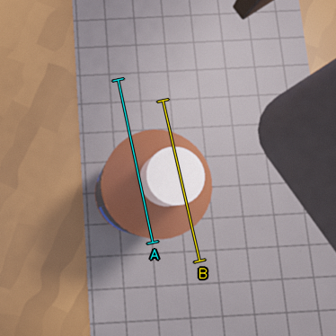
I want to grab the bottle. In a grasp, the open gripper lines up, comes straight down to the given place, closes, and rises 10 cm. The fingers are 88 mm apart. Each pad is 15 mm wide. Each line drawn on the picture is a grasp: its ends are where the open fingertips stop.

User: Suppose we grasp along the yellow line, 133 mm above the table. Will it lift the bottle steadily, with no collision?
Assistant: Yes
